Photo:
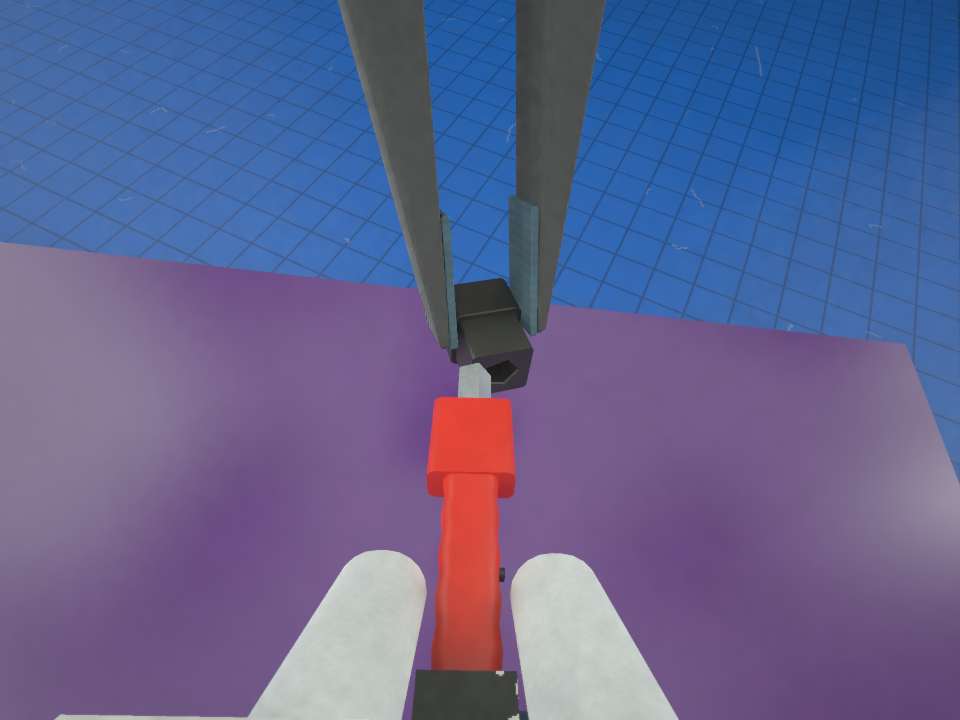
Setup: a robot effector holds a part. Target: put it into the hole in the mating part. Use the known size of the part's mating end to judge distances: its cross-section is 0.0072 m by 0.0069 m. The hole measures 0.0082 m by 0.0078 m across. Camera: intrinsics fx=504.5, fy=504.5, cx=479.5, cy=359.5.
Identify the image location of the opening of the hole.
(500, 373)

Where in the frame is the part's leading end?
(473, 374)

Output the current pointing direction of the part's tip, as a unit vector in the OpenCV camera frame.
[0.01, -0.64, 0.77]

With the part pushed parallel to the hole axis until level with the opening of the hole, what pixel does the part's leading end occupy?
(469, 363)

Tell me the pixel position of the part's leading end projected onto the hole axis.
(505, 384)

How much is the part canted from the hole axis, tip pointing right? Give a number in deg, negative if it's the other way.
+14

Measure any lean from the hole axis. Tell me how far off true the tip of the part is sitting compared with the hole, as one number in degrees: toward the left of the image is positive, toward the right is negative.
-14°

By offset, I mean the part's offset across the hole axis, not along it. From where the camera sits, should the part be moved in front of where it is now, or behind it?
behind

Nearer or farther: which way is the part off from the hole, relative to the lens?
Nearer

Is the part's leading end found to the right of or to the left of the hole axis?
left

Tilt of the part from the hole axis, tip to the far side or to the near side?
far side

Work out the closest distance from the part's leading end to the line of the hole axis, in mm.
9.9
